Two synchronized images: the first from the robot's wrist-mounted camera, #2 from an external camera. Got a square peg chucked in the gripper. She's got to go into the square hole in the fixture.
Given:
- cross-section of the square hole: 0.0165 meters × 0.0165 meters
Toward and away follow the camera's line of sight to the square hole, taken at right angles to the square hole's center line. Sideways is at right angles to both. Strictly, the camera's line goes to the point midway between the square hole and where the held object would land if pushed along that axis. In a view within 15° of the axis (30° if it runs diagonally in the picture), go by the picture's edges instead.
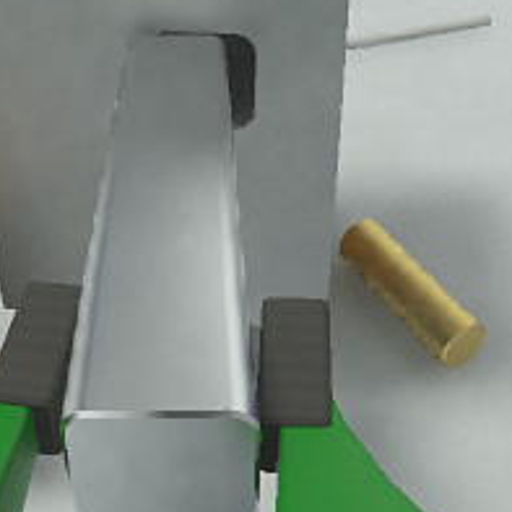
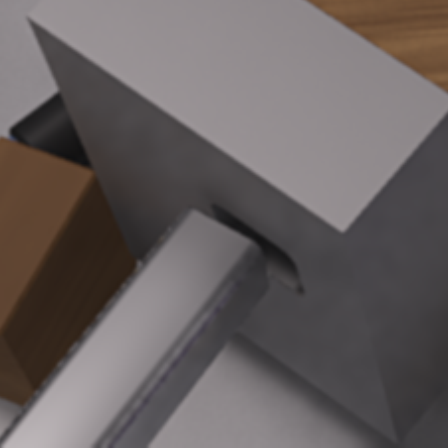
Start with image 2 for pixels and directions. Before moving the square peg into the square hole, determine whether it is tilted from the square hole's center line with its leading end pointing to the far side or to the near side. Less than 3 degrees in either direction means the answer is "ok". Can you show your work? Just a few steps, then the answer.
If it were straight, the square peg would be seen about 77° from end-on
It's seen about 69° from end-on
Its tail end leans 77 - 69 = 8° to the near side, so its leading end points to the far side
Answer: Far side
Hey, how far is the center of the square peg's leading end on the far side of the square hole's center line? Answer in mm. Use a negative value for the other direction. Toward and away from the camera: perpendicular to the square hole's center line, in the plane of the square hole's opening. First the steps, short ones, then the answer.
Image 2: leading end at [228, 247], square hole at [258, 250]
Image 1: leading end at [176, 80], square hole at [200, 82]
Let g be the gap along the axis, d the offset away from image 2's camera, and s the offset to the right in image 2
s ≈ -3.8 mm
In image 2 it looks 2.5 mm out along the axis: 0.97 g + 0.24 d = 2.5
In image 1 it looks 0.4 mm out along the axis: 0.51 g + 0.84 d + 0.18 s = 0.4
Solving: g = 2.7 mm, d = -0.3 mm
Answer: -0.3
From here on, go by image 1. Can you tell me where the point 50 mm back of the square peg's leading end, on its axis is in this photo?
[167, 280]
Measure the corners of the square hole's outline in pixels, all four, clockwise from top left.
[144, 32], [255, 36], [253, 130], [149, 126]
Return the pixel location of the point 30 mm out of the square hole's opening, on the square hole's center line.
[176, 202]
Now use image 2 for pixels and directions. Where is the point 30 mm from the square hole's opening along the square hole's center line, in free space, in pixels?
[124, 401]
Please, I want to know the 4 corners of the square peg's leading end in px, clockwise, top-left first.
[184, 201], [265, 245], [271, 292], [193, 249]
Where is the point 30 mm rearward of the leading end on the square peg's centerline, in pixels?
[107, 401]
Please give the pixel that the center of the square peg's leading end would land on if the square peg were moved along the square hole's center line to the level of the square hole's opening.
[240, 234]
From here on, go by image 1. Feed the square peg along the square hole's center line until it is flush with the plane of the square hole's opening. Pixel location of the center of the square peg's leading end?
[178, 71]
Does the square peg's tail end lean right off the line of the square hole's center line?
Yes
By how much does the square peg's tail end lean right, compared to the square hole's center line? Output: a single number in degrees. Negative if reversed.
5
